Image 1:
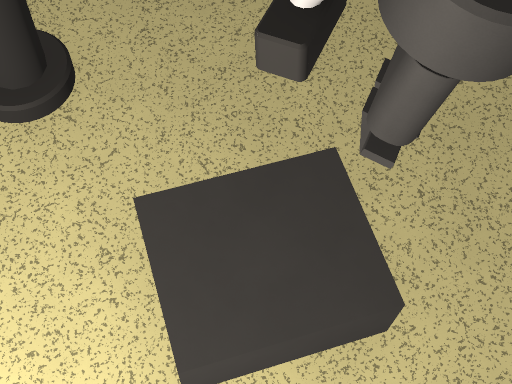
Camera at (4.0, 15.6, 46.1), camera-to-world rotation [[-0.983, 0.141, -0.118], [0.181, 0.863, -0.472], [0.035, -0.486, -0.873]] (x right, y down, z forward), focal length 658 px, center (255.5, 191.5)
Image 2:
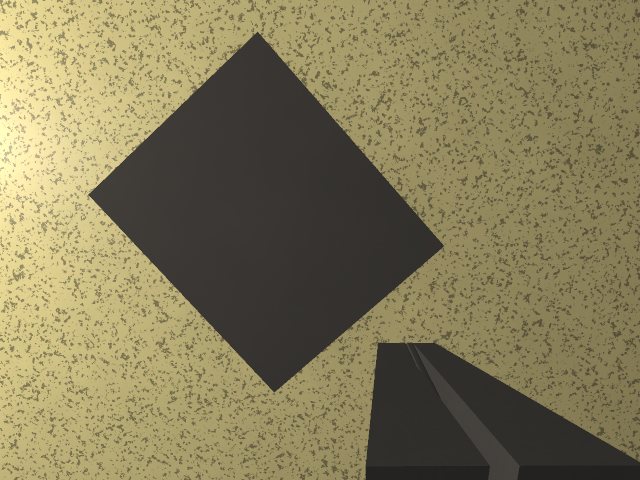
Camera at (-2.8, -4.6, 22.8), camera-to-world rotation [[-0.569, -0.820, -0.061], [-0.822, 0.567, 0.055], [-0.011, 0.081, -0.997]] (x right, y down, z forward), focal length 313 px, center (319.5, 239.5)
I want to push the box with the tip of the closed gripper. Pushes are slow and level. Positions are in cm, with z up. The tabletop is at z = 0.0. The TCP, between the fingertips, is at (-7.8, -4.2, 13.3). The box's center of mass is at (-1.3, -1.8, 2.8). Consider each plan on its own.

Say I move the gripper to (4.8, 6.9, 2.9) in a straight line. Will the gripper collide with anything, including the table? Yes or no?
Yes

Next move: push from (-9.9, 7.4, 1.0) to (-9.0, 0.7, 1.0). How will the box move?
It slides, and turns counterclockwise by about 15° (seen from above).

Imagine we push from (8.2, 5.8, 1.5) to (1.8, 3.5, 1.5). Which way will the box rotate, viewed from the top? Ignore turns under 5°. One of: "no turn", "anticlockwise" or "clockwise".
anticlockwise

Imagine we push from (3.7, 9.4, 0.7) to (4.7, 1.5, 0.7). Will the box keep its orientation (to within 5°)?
No

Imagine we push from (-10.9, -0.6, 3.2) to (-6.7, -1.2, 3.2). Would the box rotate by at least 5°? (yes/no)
no

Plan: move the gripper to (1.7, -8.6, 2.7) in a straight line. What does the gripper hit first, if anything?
The box

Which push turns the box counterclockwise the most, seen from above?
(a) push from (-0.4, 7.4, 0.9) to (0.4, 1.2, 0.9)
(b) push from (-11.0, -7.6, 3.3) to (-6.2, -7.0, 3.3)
(b)

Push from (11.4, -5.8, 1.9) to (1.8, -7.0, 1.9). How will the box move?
It slides, and turns clockwise by about 30° (seen from above).

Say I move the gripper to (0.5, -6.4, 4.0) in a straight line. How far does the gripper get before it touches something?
About 10.3 cm

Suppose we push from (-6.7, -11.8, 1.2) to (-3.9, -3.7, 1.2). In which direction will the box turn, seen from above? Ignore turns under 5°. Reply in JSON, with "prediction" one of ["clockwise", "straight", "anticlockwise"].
{"prediction": "clockwise"}
